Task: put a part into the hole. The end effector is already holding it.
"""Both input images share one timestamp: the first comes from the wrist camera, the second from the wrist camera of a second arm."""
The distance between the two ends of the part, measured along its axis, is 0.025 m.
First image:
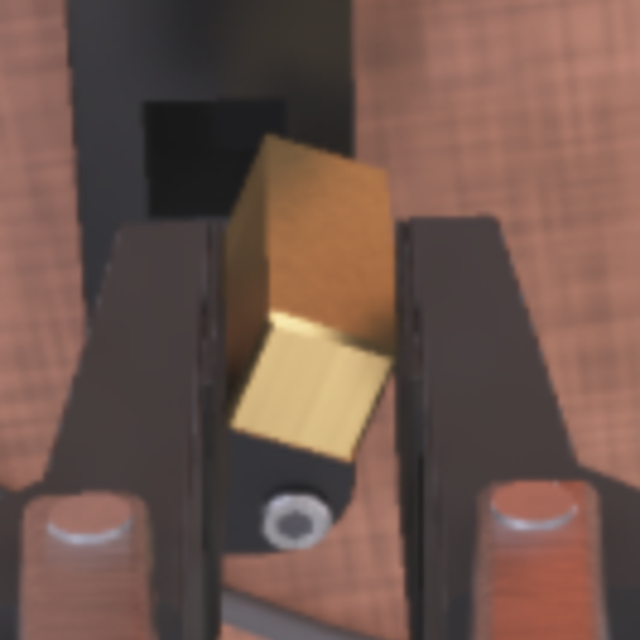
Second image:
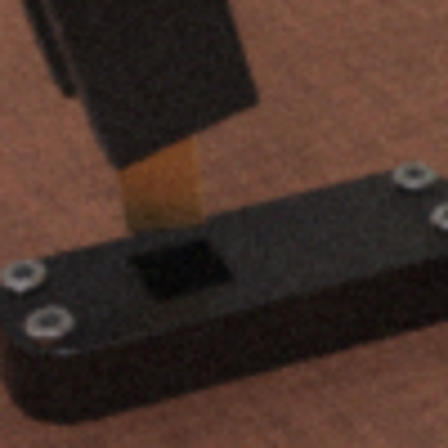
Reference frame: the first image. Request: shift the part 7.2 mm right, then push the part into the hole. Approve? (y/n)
No. That move goes the wrong way. Swing the part's rear end 4 deg to the far side, pivoting on its tip. Roll it 21 deg counterclockwise, as seen from its rear end. Shift the part 7.2 mm left. Then guide it straight in.
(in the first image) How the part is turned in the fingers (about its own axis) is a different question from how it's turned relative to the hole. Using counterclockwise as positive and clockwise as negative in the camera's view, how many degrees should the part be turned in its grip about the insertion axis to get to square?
+21°
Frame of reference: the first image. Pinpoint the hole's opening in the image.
[216, 159]
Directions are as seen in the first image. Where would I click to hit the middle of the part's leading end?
[304, 200]
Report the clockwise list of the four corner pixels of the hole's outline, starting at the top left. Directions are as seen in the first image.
[141, 101], [286, 98], [288, 215], [147, 218]
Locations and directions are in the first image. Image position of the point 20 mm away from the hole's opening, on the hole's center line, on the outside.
[209, 317]
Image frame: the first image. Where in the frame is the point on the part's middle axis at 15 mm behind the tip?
[308, 309]
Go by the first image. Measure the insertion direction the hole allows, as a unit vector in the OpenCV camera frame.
[-0.05, -0.43, 0.90]
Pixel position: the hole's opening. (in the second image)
[182, 269]
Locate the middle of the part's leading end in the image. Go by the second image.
[166, 211]
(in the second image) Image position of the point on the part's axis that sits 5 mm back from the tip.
[161, 180]
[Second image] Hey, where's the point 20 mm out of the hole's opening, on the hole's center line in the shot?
[173, 141]
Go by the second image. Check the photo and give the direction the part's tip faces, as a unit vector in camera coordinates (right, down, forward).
[0.11, 0.85, 0.52]
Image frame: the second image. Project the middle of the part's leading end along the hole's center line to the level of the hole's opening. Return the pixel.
[168, 241]
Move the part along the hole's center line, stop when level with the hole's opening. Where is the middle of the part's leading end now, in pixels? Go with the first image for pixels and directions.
[303, 164]
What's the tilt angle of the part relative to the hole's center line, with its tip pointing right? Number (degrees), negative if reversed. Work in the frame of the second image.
5
